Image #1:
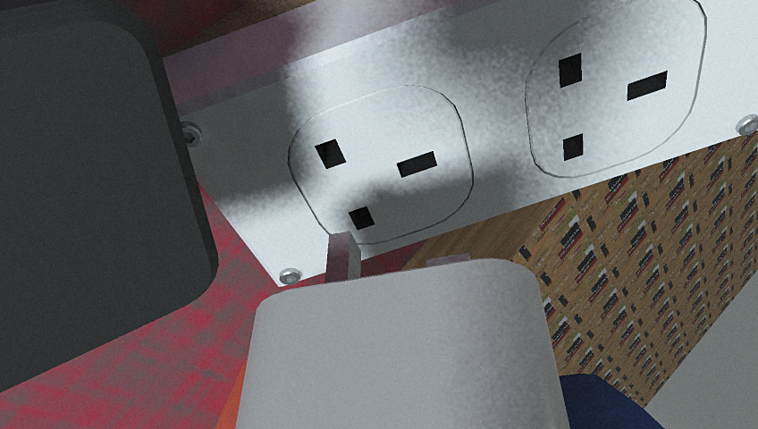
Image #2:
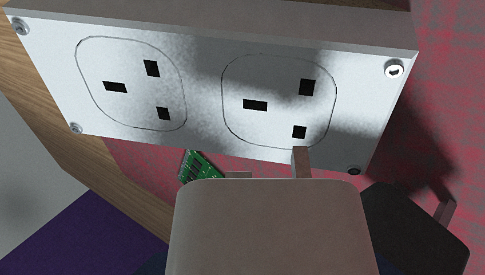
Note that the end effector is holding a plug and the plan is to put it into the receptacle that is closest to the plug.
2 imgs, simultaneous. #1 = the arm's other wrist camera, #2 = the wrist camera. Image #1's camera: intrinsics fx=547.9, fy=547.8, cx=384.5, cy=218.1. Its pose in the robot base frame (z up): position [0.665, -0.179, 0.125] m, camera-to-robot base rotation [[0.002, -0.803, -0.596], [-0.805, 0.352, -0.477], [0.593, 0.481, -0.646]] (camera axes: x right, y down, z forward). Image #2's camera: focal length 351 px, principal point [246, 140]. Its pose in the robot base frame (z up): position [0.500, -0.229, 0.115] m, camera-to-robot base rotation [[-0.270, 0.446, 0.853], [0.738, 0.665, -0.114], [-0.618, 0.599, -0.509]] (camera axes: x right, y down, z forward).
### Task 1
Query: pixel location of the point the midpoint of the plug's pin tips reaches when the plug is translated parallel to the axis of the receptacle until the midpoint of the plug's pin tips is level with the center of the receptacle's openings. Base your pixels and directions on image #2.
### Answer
[275, 110]
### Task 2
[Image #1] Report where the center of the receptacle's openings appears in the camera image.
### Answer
[386, 175]
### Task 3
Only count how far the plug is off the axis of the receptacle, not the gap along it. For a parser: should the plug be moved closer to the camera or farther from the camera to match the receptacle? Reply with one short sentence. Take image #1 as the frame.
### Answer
It should be moved farther from the camera.
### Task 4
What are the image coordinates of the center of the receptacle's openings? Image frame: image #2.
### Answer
[275, 108]
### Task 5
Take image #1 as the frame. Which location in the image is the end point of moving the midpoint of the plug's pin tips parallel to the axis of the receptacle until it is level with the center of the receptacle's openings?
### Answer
[384, 171]
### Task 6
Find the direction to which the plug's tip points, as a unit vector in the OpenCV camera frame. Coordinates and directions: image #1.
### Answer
[0.00, -0.76, 0.65]
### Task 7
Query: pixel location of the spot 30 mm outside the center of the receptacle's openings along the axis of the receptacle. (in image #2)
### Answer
[262, 177]
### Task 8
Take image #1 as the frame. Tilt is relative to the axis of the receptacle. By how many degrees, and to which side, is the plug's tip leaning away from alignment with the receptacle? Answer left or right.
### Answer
11 degrees, right
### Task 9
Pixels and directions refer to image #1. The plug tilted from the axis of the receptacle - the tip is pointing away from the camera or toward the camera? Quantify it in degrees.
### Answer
Toward, 1°
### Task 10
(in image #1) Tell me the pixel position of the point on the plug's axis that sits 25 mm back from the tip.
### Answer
[415, 391]
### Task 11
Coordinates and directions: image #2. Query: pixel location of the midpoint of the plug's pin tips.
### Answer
[263, 174]
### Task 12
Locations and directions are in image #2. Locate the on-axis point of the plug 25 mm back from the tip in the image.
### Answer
[266, 253]
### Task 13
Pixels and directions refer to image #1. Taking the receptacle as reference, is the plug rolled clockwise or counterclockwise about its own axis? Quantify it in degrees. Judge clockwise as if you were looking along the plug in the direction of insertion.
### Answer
0°
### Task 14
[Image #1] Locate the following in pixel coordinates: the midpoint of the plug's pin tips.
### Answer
[410, 266]
